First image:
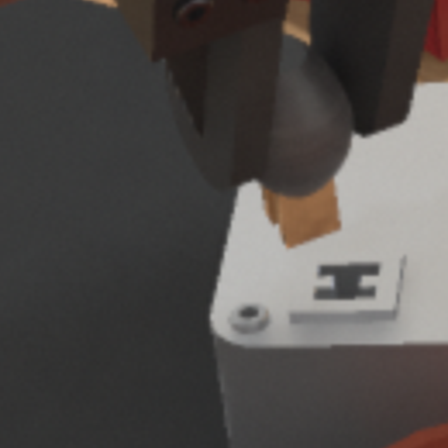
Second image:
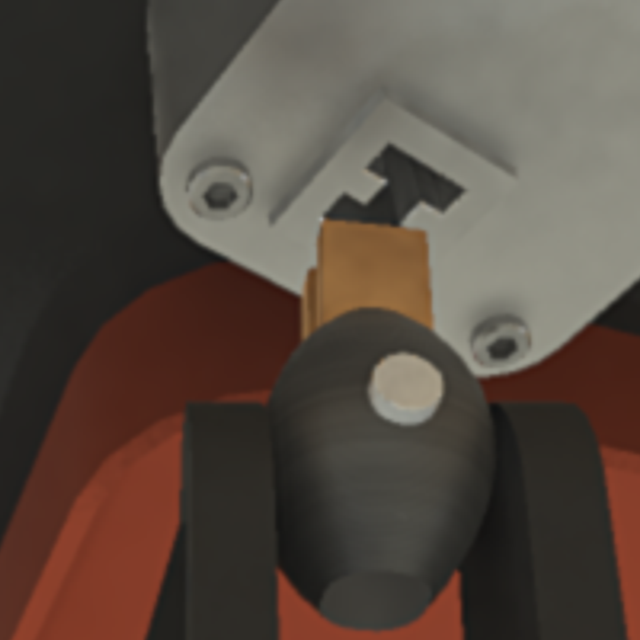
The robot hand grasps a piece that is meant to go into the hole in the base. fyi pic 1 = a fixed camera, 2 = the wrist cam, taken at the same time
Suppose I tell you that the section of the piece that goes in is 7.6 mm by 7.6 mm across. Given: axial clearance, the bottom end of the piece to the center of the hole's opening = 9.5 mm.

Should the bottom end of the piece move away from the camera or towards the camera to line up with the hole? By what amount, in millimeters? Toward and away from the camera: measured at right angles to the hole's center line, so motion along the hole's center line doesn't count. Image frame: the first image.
towards, 0.5 mm
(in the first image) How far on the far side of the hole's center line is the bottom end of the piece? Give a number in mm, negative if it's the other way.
0.5
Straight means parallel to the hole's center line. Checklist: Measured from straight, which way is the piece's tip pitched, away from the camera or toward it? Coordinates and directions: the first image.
The tip is pitched 10° away from the camera.
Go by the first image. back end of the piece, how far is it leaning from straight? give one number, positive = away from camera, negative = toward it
-10°
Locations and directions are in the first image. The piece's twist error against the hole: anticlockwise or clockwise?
The twist error is anticlockwise.
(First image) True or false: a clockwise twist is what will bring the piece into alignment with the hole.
True
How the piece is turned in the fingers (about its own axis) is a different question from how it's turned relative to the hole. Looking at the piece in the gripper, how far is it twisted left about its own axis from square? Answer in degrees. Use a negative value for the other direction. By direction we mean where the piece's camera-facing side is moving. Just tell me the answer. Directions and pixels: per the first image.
5
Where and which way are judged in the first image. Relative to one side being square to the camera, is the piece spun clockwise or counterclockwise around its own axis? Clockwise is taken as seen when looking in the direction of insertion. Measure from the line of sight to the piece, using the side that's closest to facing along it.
counterclockwise
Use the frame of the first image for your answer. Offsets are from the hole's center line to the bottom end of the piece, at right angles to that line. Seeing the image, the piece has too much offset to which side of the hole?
The left
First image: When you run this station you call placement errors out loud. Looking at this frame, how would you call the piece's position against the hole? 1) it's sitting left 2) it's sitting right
1
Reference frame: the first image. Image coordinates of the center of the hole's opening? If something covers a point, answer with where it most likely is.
[346, 280]
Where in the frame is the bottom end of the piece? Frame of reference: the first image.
[303, 222]
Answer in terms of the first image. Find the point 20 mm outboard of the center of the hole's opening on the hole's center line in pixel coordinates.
[331, 151]
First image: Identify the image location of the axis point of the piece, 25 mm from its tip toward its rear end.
[280, 77]
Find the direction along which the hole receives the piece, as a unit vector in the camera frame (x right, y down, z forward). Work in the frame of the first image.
[0.08, 0.81, 0.58]
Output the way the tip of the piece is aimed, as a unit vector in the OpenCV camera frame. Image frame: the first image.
[0.08, 0.69, 0.72]
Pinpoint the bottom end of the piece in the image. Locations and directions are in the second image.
[362, 258]
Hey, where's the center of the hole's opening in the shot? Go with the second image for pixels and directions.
[393, 204]
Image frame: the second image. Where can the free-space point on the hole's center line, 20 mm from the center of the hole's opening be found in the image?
[437, 379]
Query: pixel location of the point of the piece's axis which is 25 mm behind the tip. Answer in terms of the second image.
[373, 549]
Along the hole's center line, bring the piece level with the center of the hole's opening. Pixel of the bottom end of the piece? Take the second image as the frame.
[345, 181]
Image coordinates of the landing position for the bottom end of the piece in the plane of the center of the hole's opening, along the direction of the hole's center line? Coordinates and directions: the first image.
[311, 283]
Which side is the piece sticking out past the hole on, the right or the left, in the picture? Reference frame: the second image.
left
